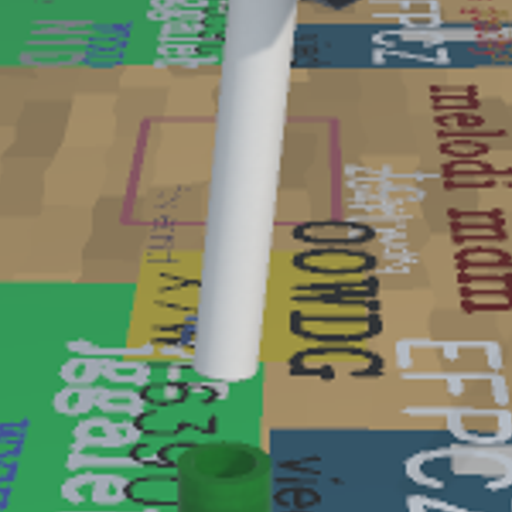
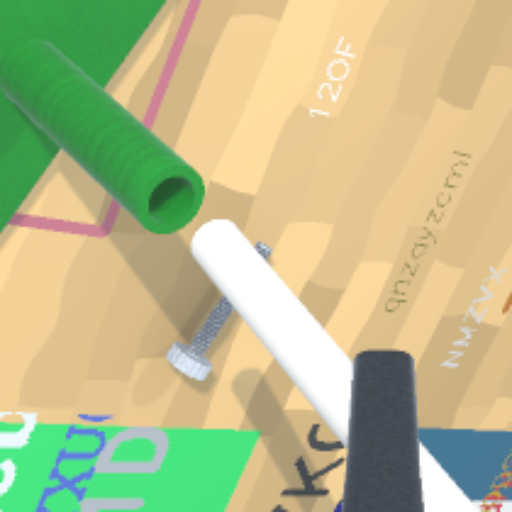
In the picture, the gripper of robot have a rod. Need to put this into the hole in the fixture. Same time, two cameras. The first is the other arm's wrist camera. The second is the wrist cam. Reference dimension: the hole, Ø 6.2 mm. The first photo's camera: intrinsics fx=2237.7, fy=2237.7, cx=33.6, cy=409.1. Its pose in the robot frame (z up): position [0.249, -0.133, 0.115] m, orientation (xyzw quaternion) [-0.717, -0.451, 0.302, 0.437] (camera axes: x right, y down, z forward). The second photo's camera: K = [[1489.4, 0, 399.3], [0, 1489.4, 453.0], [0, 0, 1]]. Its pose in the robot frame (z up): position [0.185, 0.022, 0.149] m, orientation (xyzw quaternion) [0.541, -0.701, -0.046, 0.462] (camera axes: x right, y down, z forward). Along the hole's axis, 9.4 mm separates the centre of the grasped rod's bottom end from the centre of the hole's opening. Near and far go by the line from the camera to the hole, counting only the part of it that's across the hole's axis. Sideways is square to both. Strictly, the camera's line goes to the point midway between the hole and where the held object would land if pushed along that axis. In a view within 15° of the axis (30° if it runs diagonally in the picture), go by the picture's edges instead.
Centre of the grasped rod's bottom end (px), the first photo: (224, 370)
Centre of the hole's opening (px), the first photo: (224, 462)
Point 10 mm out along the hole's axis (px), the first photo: (224, 365)
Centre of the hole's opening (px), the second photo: (171, 200)
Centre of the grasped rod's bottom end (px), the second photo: (213, 240)
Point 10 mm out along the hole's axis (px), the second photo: (217, 242)
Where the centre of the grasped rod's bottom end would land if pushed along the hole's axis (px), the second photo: (171, 201)
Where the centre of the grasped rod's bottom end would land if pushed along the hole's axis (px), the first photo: (224, 461)
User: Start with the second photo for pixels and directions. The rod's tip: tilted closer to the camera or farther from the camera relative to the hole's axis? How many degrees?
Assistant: 4° farther
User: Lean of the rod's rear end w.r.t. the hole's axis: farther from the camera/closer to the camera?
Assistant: Closer
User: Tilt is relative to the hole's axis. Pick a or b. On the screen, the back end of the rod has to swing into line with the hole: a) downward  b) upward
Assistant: b
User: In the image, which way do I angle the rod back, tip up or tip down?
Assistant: Tip down
